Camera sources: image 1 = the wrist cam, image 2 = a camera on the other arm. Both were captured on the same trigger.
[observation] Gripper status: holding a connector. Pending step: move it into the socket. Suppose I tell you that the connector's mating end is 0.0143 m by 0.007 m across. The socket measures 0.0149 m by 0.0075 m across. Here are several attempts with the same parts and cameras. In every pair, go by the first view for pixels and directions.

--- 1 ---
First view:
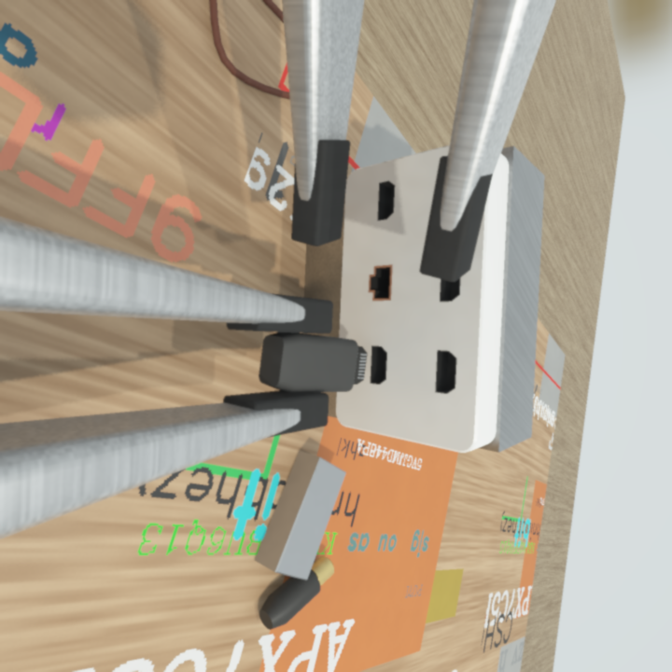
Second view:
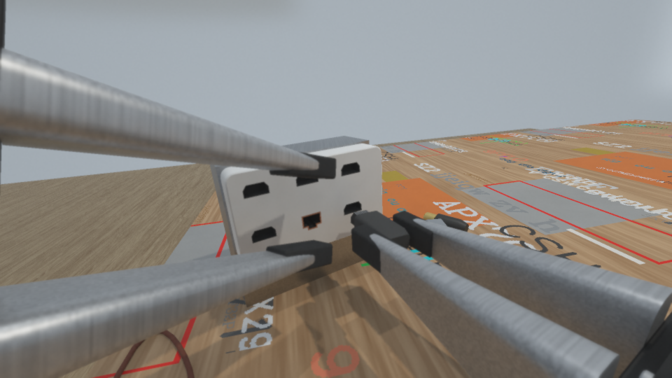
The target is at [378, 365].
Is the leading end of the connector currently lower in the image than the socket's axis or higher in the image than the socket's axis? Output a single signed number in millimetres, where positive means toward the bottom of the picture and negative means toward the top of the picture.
-0.4

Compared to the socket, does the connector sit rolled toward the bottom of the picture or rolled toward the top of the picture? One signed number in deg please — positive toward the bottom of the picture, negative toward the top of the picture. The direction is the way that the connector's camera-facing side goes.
4

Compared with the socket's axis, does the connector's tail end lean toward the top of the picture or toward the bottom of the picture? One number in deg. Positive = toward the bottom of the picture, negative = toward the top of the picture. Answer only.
-4

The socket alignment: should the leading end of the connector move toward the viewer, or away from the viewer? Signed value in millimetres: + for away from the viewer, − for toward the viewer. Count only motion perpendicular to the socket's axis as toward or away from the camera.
-3.2

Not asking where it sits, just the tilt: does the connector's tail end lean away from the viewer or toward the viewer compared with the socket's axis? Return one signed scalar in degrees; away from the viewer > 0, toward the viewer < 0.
2
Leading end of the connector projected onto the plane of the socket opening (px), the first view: [372, 364]

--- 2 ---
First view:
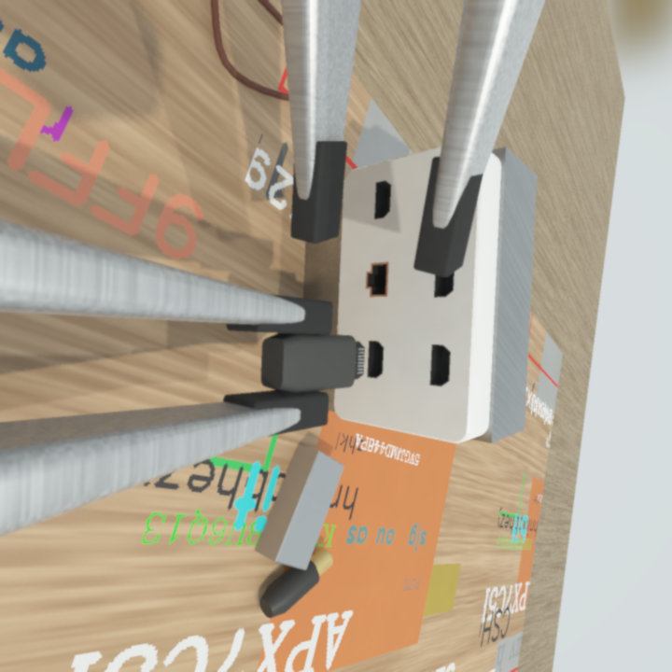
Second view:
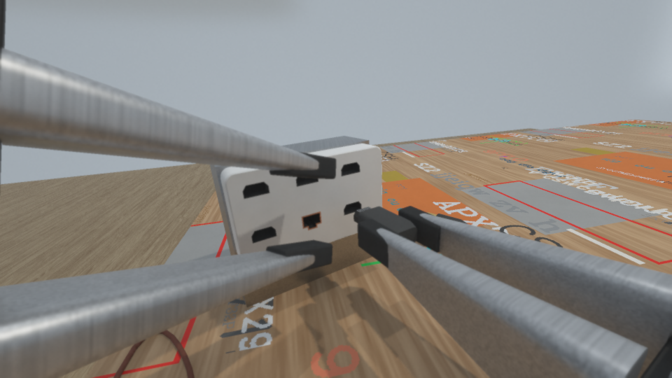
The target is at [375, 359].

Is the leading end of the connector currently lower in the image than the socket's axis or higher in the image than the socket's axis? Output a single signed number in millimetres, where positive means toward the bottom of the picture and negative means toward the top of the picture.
0.0

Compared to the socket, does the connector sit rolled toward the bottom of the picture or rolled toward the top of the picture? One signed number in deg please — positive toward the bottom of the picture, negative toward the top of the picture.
0

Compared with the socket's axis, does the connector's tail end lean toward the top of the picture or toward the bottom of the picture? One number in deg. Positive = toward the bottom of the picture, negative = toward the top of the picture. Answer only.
0

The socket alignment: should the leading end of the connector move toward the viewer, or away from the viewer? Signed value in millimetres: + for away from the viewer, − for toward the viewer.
0.0

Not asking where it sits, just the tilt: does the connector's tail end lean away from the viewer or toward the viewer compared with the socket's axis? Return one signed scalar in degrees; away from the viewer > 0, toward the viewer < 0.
0
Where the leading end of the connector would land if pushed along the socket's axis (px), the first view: [375, 359]

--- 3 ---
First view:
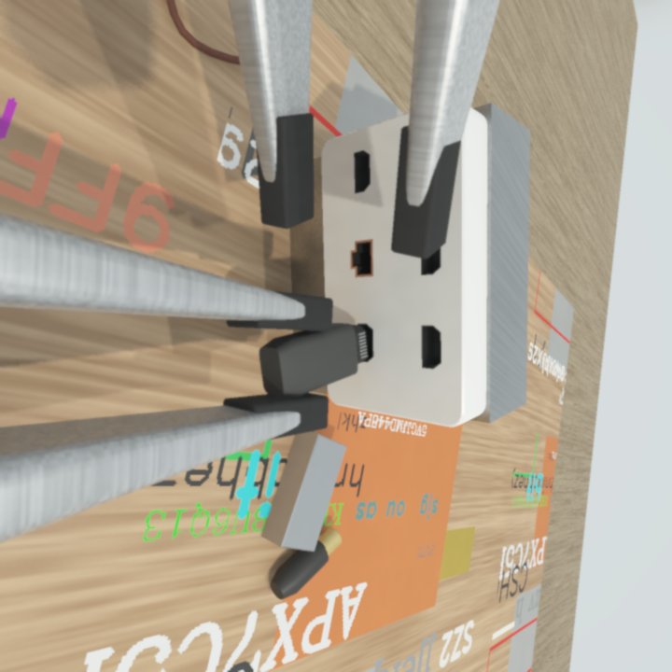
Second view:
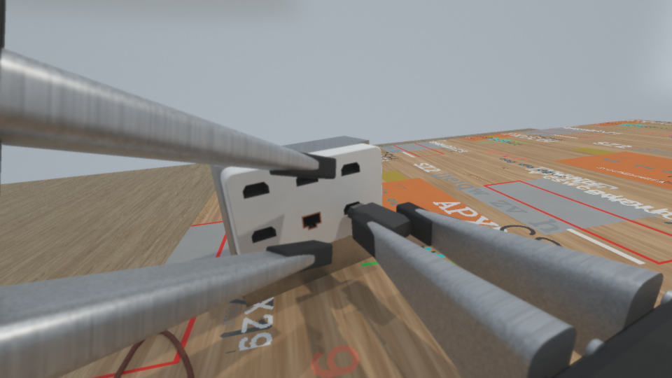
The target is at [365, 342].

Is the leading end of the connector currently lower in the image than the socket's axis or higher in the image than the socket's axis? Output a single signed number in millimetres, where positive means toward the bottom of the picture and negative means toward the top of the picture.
-0.1

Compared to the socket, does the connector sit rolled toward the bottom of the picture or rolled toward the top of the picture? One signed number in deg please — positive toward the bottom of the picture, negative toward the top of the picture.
0

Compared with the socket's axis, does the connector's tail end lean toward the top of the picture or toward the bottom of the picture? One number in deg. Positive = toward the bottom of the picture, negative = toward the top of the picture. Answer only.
6

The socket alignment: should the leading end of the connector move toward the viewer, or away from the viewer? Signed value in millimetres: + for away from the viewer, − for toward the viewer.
0.0

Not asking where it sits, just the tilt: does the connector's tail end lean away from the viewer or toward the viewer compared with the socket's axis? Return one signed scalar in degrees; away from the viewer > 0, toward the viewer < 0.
3
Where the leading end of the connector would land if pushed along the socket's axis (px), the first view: [365, 342]

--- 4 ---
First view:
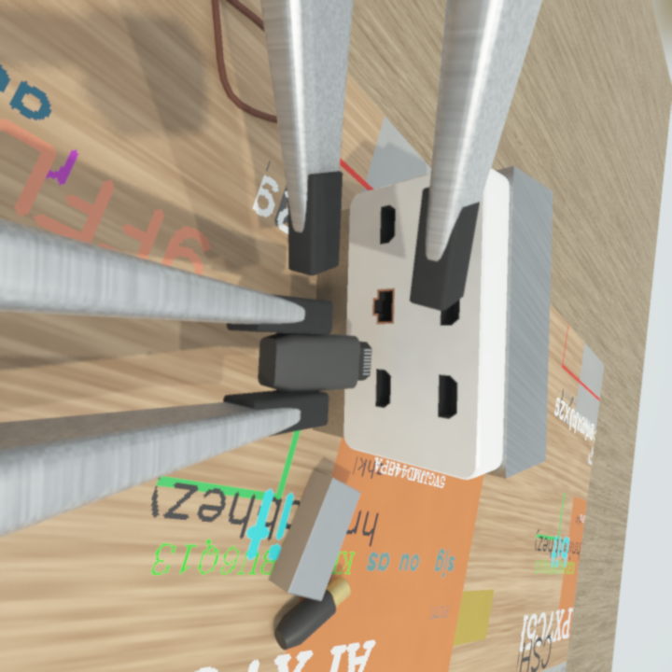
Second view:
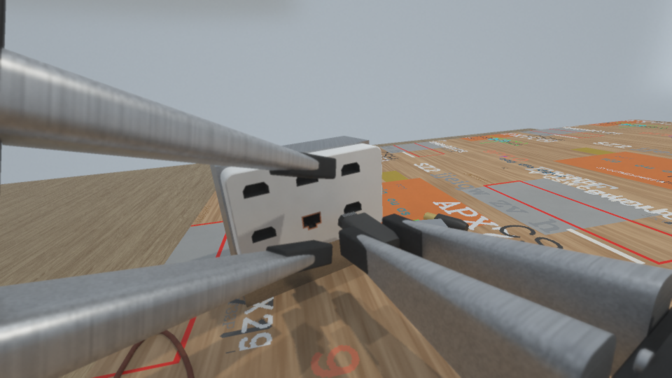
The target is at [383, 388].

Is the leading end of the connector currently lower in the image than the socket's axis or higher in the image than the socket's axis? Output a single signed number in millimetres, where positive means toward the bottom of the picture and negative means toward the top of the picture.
-10.8

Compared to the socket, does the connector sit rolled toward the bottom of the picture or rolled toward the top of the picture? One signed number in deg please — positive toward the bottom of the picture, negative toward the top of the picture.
3

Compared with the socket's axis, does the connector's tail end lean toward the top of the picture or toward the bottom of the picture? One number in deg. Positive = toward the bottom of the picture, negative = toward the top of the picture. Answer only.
-1

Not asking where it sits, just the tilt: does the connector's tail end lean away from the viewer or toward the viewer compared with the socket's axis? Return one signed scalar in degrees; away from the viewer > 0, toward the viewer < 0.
4
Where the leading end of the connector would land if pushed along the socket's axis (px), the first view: [382, 360]
